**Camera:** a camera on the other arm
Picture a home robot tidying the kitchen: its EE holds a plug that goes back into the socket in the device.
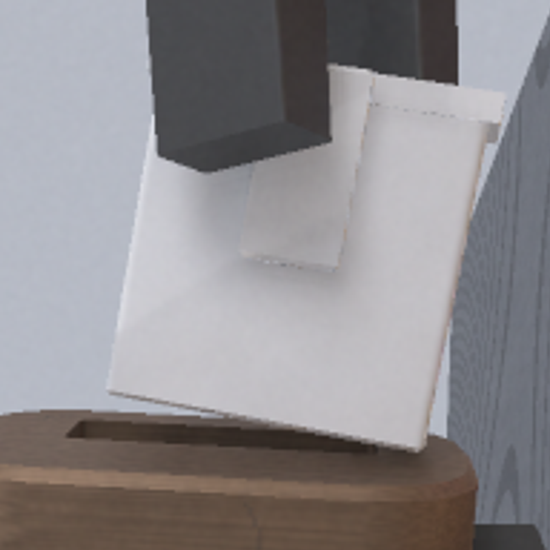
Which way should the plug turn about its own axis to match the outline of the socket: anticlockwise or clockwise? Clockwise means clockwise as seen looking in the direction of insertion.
anticlockwise
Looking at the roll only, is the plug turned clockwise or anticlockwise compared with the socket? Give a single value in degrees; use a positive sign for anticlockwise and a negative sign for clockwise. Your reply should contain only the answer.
-5
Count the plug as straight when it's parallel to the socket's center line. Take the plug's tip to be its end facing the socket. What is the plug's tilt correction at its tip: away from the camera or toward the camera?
The tip needs 8° away from the camera.
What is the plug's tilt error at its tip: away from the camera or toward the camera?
The tip is off by 8° toward the camera.
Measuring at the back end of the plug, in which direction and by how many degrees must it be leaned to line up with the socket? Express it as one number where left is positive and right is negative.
+8°
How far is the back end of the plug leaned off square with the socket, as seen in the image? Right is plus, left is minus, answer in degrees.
8°
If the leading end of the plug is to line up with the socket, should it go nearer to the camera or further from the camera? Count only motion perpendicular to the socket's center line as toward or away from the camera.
further
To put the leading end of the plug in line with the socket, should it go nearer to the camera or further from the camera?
further
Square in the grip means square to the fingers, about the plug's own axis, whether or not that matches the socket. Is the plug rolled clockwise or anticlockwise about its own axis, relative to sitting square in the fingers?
anticlockwise
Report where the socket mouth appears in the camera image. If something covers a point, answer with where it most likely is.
(223, 436)
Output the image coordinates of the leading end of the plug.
(266, 422)
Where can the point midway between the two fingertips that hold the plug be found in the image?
(319, 178)
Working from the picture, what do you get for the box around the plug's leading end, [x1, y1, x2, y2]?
[103, 393, 423, 453]
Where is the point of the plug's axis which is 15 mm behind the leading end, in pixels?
(305, 214)
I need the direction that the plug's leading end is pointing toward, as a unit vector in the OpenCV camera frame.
[-0.18, 0.97, 0.15]
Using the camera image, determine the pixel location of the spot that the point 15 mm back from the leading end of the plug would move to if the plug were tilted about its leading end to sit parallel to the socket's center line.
(276, 210)
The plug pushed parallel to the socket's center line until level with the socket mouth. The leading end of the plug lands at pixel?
(265, 448)
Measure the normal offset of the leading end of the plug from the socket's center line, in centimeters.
0.51
